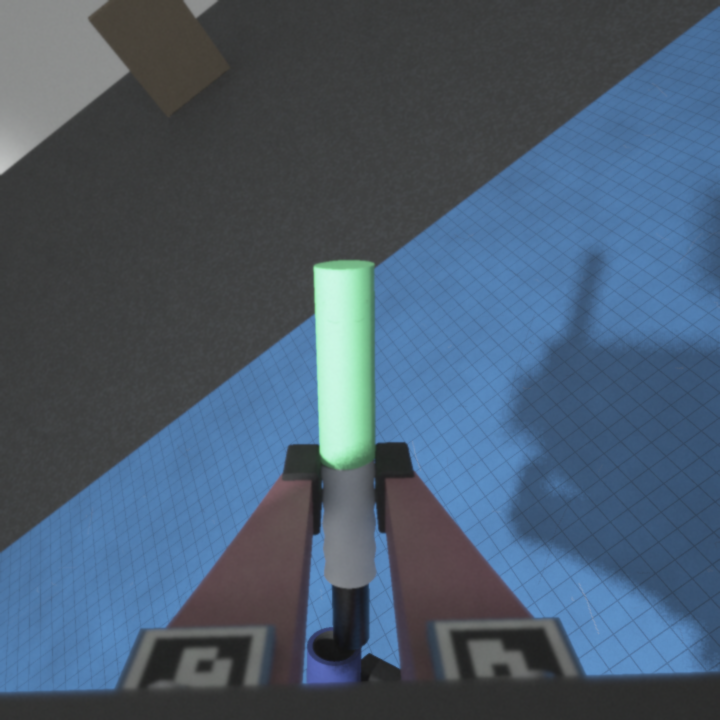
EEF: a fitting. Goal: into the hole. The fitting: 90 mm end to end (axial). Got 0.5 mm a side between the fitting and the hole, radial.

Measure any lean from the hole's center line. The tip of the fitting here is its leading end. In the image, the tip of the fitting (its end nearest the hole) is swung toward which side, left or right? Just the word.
right

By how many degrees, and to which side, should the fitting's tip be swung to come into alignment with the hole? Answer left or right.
3 degrees, left

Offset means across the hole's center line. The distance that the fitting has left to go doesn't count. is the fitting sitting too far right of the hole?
yes

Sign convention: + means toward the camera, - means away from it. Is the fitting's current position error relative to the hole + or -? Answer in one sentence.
The error is +.

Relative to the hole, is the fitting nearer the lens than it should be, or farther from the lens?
Nearer
